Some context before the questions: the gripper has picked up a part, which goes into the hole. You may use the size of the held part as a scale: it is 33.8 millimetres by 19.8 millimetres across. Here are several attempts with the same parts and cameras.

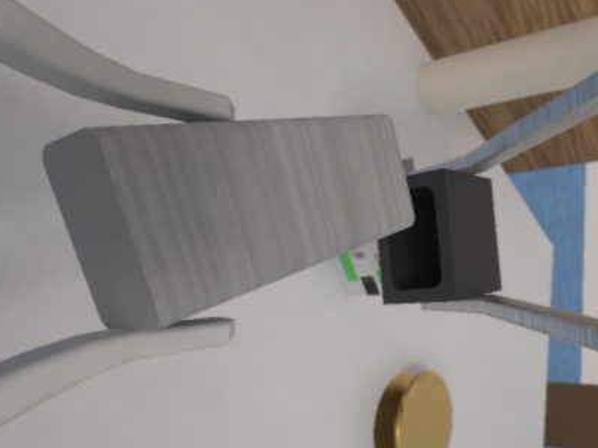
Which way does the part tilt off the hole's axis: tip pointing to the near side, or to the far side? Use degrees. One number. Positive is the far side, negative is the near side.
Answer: 2
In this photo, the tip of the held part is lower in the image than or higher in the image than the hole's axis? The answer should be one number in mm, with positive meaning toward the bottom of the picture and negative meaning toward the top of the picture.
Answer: -19.9
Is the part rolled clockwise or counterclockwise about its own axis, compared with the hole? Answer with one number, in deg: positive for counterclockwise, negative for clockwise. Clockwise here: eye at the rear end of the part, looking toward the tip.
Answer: 0
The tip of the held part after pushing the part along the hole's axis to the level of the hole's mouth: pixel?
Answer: (424, 183)

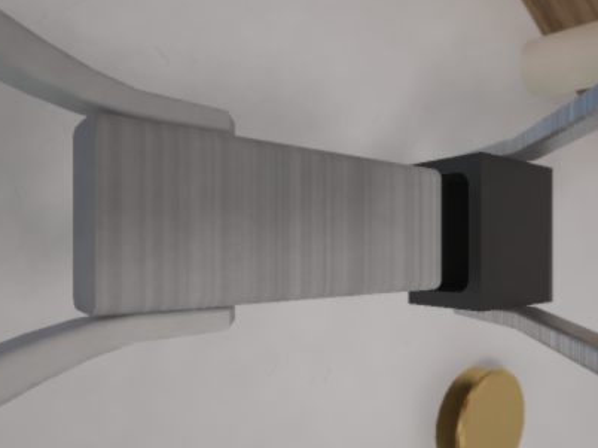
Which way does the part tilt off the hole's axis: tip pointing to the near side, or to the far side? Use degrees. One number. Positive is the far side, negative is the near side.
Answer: 0
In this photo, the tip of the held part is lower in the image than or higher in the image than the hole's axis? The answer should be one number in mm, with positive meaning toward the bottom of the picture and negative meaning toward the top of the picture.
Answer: -0.6
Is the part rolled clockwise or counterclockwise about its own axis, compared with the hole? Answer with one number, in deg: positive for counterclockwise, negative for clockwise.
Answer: 0
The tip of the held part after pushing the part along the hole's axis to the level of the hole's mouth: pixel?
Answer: (442, 231)

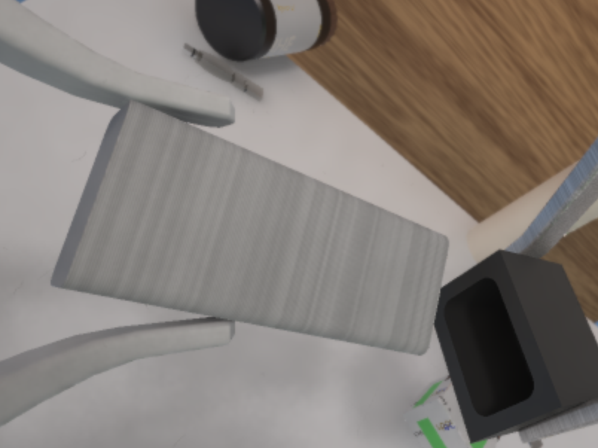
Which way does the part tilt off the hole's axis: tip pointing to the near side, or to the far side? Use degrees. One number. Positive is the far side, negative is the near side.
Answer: -4
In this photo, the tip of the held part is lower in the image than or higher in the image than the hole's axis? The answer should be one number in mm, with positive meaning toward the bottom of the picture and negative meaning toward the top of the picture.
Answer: -13.9
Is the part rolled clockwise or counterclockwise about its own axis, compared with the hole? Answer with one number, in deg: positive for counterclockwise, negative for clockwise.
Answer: -30
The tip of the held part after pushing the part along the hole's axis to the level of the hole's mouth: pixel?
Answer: (448, 296)
